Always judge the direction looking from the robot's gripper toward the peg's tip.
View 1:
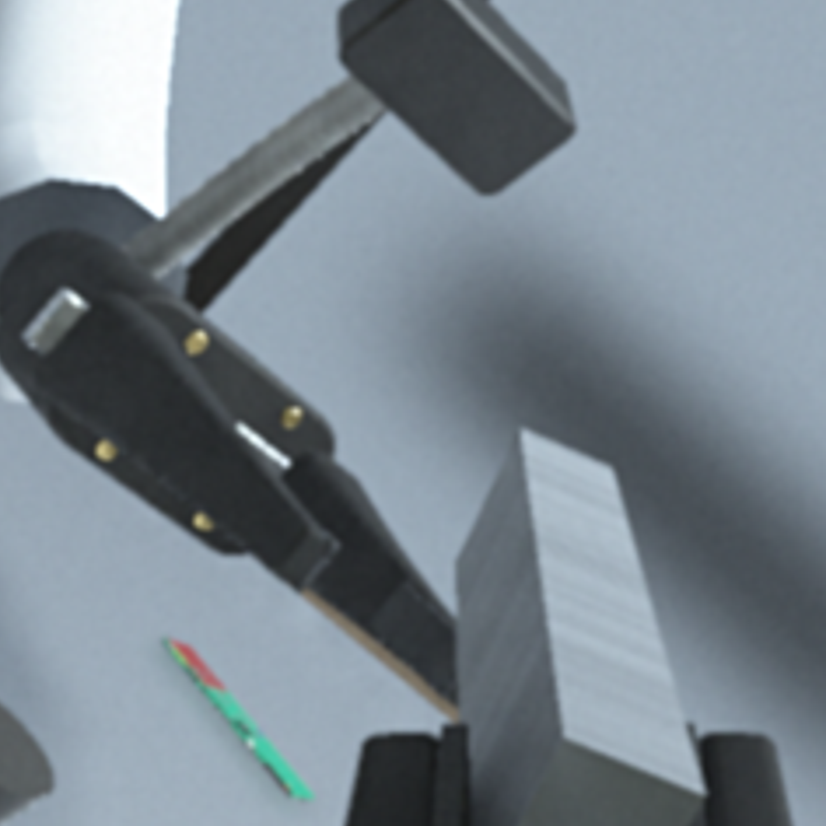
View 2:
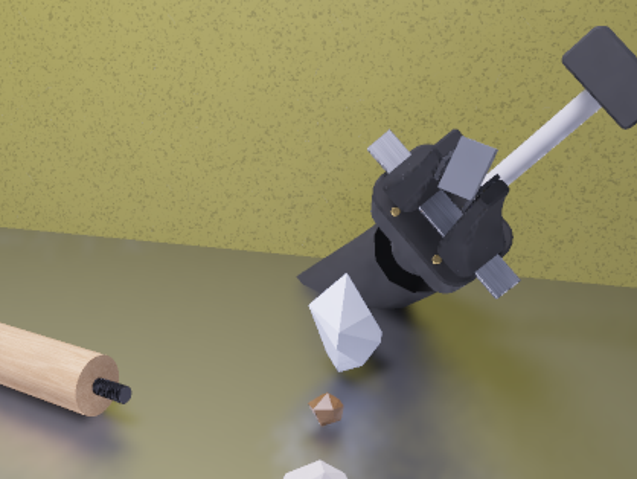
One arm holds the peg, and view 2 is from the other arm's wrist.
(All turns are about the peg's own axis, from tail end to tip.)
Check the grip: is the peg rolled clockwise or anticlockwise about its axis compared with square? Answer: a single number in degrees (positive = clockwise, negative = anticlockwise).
25

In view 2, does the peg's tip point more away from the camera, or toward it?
Toward

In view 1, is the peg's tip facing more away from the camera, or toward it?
Away
